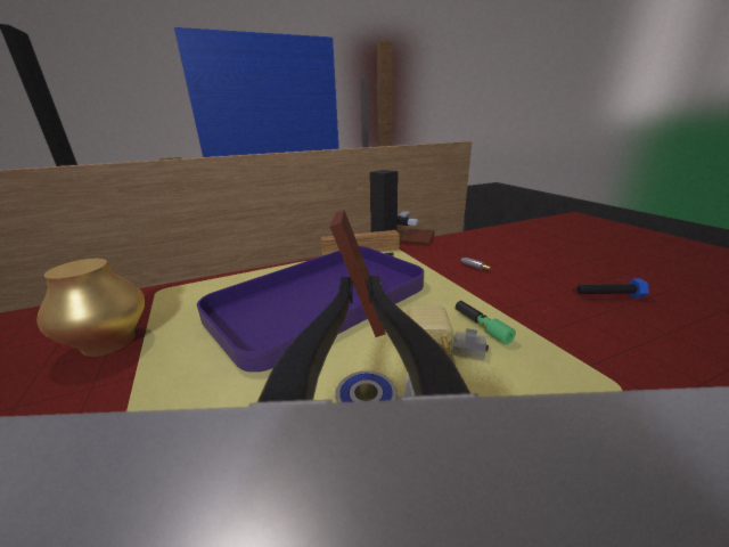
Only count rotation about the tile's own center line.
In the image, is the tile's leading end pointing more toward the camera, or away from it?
away
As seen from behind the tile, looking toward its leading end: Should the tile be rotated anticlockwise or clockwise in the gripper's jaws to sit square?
clockwise
